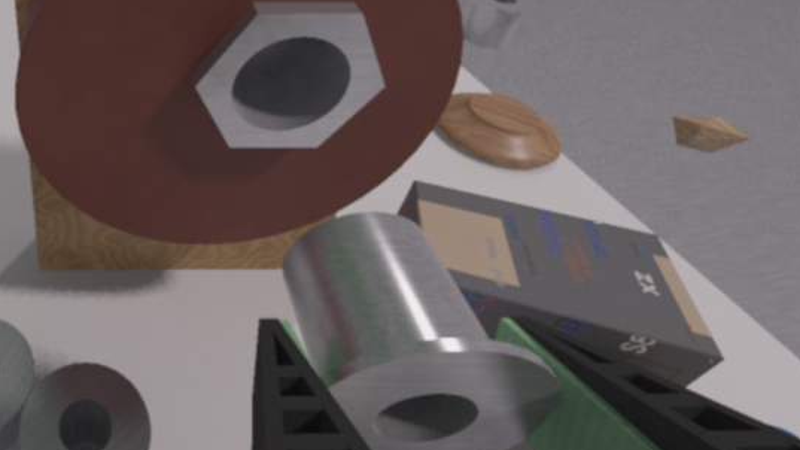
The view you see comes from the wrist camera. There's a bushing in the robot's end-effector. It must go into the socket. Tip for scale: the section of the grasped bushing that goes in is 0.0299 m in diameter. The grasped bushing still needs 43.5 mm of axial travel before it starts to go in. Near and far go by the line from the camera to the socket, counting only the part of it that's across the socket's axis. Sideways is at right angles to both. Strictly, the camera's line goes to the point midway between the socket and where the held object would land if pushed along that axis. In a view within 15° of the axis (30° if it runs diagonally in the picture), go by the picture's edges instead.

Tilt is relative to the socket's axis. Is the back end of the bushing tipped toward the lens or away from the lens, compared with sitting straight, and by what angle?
Toward the lens, 3.5°
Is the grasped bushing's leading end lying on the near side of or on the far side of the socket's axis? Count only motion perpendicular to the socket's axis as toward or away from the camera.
Far side
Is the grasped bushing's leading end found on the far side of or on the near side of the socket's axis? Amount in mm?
Far side, 14 mm
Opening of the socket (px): [290, 86]
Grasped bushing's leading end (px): [353, 261]
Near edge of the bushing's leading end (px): [333, 218]
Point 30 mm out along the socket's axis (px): [330, 169]
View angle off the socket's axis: 41.0°
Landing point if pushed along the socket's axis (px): [293, 127]
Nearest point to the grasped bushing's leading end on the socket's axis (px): [353, 218]
